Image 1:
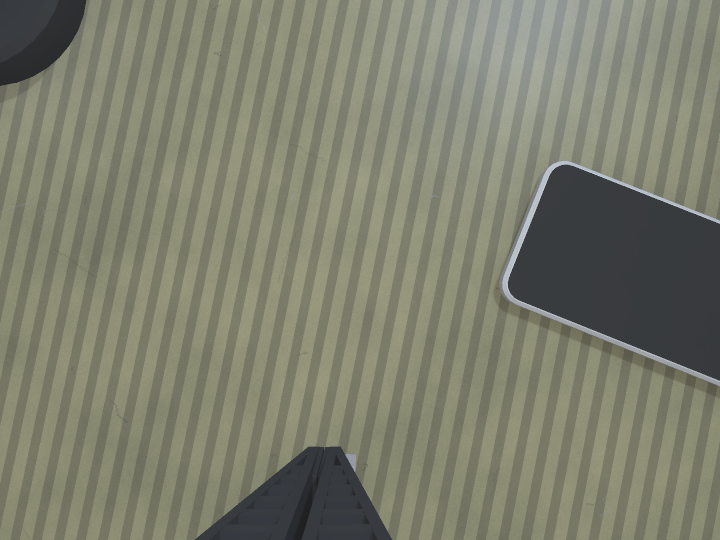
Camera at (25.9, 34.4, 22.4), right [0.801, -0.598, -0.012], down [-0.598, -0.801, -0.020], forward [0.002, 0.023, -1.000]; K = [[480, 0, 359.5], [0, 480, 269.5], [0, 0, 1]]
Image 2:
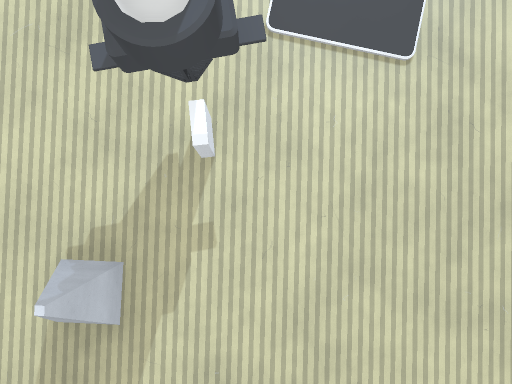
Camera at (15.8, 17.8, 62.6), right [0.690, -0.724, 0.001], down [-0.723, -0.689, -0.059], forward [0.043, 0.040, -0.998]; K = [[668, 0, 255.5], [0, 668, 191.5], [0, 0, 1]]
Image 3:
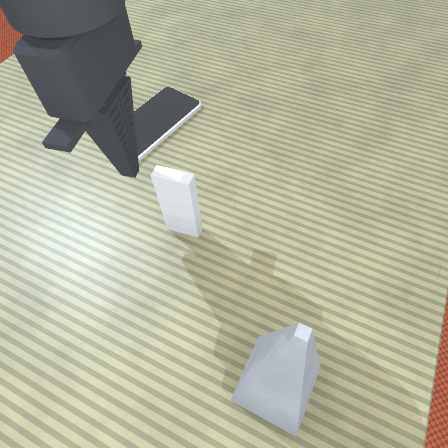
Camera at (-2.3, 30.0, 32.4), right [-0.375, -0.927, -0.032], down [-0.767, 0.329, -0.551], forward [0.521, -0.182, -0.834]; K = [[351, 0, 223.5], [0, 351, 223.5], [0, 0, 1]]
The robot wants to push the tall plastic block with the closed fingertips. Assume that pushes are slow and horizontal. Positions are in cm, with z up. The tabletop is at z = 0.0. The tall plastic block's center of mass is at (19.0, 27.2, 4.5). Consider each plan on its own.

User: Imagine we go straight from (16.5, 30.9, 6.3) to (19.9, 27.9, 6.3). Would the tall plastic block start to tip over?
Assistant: Yes

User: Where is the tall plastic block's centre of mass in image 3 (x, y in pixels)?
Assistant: (179, 204)

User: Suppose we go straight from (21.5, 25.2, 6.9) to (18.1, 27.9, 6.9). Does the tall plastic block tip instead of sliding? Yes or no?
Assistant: Yes
